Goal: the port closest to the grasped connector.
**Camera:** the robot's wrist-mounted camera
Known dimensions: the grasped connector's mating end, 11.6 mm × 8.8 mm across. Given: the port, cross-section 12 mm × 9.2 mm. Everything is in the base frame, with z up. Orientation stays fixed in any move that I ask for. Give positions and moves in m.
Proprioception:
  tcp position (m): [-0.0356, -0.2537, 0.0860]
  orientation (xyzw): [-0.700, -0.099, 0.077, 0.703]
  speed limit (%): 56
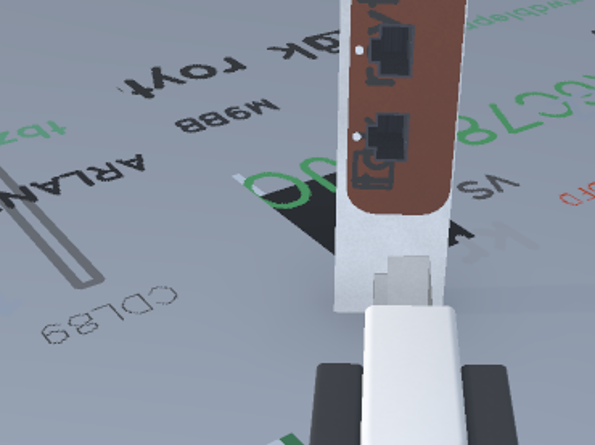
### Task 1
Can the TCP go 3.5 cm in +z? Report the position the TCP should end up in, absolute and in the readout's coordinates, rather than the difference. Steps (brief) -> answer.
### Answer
Now at [-0.0356, -0.2537, 0.0860]
Move by [0.0000, 0.0000, 0.0350]
x: -0.0356 + 0.0000 = -0.0356
y: -0.2537 + 0.0000 = -0.2537
z: 0.0860 + 0.0350 = 0.1210
So: [-0.0356, -0.2537, 0.1210]
